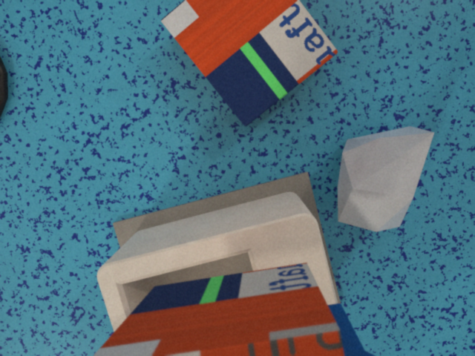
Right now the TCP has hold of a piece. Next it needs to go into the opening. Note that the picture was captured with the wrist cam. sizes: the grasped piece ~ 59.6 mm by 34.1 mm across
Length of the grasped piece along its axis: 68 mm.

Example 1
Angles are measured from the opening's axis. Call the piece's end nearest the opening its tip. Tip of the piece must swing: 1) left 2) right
1
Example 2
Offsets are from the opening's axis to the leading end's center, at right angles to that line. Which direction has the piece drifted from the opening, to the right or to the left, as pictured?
It has drifted to the right.
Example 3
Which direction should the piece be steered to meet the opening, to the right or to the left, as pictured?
It should be steered to the left.
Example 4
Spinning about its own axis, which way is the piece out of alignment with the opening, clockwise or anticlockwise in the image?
It's out clockwise.
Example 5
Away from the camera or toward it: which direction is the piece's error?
Toward the camera.
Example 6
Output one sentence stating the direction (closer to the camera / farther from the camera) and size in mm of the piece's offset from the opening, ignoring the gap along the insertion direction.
The piece is 11.6 mm closer to the camera.
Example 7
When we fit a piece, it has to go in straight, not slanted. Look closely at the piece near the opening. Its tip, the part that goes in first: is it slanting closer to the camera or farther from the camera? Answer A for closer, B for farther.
B
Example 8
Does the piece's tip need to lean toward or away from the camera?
It needs to lean toward the camera.
